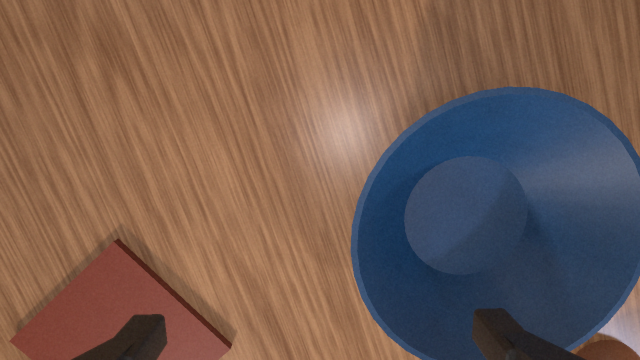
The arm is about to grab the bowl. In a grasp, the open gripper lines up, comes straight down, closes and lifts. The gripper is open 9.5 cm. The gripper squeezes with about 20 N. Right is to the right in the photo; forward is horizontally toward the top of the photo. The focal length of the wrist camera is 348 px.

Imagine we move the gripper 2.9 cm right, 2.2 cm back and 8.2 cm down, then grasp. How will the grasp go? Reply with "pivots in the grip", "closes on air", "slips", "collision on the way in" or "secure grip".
pivots in the grip

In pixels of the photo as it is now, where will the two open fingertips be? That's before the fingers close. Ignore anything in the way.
(286, 274) and (456, 271)

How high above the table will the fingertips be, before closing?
4.0 cm

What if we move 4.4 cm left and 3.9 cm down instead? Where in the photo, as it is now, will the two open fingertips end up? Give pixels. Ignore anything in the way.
(101, 273) and (328, 269)

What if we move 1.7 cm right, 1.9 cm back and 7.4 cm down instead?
(261, 275) and (440, 272)
